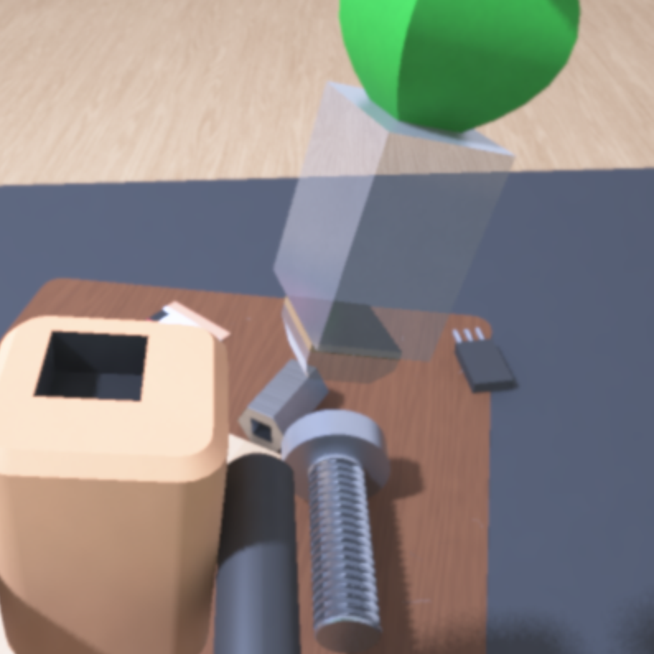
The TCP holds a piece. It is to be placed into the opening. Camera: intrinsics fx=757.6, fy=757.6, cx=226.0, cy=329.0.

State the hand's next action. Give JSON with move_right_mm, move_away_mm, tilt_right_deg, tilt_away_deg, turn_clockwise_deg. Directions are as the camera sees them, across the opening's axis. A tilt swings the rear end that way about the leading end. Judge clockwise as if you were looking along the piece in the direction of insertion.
{"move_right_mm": -34.7, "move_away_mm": 0.2, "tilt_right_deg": -8, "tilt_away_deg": -9, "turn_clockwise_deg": 9}
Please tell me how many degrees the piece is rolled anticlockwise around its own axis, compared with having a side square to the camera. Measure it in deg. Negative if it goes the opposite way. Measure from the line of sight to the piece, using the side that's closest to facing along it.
+27
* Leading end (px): [328, 362]
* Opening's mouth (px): [94, 364]
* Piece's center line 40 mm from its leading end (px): [422, 90]
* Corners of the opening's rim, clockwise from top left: [51, 330], [149, 335], [141, 401], [32, 396]
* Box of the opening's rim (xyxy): [32, 330, 149, 401]
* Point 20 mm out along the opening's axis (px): [88, 250]
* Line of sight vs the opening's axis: 49°
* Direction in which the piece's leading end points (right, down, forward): [-0.22, 0.85, 0.48]
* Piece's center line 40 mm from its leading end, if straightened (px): [382, 97]
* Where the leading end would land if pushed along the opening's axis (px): [324, 382]
